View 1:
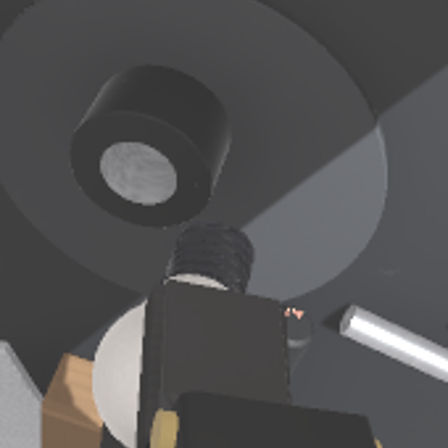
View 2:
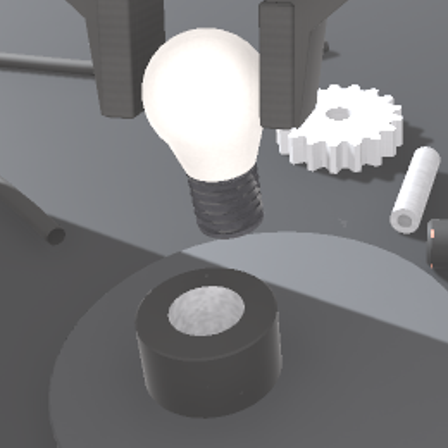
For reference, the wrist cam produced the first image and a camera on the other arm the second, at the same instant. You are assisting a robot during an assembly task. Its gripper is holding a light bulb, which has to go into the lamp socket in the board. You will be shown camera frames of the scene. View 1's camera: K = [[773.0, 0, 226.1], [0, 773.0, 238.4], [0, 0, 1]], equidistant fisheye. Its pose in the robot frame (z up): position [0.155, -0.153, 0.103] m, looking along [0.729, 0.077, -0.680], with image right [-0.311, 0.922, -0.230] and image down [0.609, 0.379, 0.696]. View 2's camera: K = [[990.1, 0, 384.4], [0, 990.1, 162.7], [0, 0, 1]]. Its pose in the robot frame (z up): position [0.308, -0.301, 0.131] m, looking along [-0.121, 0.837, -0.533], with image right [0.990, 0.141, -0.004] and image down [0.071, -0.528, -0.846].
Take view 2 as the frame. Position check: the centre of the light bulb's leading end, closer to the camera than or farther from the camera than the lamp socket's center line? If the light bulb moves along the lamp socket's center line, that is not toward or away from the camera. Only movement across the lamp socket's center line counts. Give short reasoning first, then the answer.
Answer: View 2: leading end at (231, 220), lamp socket at (206, 310)
View 1: leading end at (216, 248), lamp socket at (138, 174)
Let g be the gap along the axis, d the offset away from view 2's camera, and s the offset to the right in view 2
s ≈ 6.8 mm
In view 2 it looks 17.1 mm out along the axis: 0.77 g + 0.64 d - 0.01 s = 17.1
In view 1 it looks 17.8 mm across the axis (right is positive): 0.91 d + 0.42 s = 17.8
Solving: g = 8.6 mm, d = 16.4 mm
Answer: farther
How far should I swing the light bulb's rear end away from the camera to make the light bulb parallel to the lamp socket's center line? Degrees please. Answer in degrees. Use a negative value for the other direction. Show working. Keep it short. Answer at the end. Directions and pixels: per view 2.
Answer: If it were straight, the light bulb would be seen about 55° from end-on
It's seen about 56° from end-on
Its rear end leans 56 - 55 = 1° farther from the camera, so its leading end points closer to the camera
Answer: -1
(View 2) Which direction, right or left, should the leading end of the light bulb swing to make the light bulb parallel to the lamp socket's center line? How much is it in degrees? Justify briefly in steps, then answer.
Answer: Leading end at (231, 220)
30 mm back along its center line: (207, 89)
If it were straight, that would be at (217, 90)
The difference has a component of 9.7 px left
At about 5.41 px/mm, that's 9.7 / 5.41 = 1.8 mm
Its rear end leans asin(1.8 / 30) = 3° that way, so its leading end points right
Answer: left, 3°
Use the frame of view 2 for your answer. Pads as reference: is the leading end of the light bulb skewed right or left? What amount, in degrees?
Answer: right, 4°
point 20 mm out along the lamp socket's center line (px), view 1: (100, 252)
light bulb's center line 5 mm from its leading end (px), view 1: (210, 267)
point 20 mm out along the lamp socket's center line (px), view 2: (195, 226)
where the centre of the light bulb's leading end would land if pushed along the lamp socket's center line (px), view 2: (234, 254)
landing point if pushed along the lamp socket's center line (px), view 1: (228, 214)
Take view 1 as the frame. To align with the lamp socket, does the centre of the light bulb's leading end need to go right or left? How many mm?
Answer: left, 17.8 mm
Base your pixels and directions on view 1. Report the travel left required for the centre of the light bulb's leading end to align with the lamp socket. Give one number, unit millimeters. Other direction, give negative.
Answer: 17.8
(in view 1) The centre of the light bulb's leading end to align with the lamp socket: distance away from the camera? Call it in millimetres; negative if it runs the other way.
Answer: -0.8
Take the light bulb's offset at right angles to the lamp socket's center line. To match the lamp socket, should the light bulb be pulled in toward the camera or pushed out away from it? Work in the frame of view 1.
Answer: Pulled in
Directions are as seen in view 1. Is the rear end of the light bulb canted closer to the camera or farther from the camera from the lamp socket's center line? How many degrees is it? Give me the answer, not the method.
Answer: closer, 4°
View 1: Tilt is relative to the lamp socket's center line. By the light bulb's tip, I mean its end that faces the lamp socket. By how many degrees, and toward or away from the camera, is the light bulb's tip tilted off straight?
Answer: 4 degrees, away from the camera.
